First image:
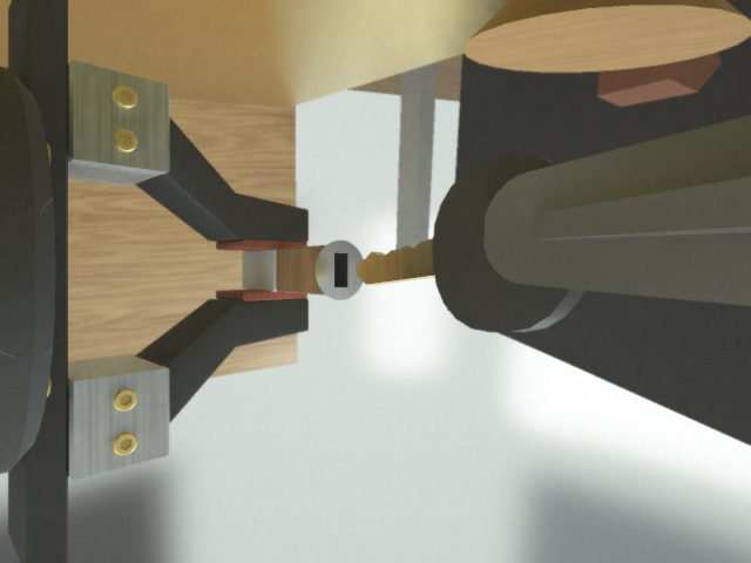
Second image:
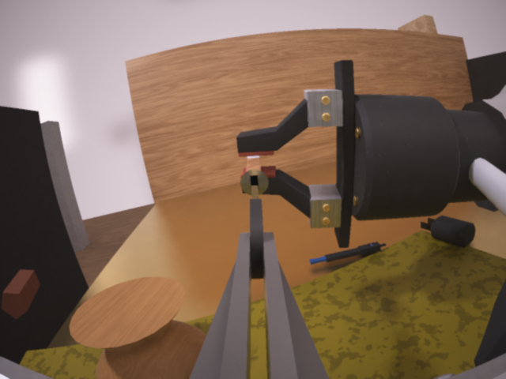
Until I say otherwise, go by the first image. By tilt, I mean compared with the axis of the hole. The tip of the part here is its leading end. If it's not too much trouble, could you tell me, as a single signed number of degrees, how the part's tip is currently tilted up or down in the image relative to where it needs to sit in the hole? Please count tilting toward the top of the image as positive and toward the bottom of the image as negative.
-6°
